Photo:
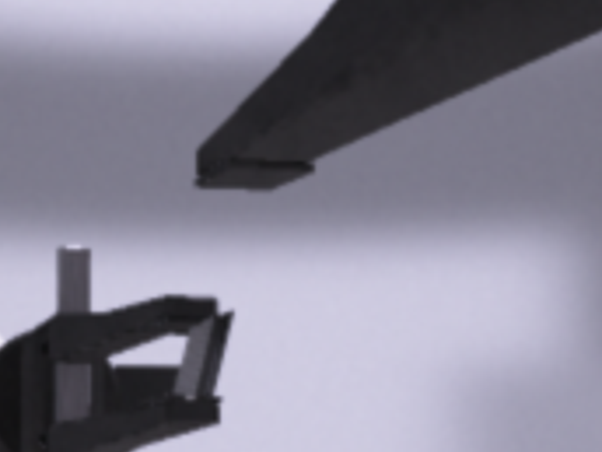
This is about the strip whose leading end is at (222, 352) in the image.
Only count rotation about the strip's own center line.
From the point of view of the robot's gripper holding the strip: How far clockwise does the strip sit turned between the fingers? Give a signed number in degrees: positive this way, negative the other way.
-15.7
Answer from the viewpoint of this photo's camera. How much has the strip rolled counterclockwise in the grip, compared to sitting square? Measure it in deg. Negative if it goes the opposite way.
-15.7
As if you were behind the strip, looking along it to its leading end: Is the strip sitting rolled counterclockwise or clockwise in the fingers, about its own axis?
counterclockwise
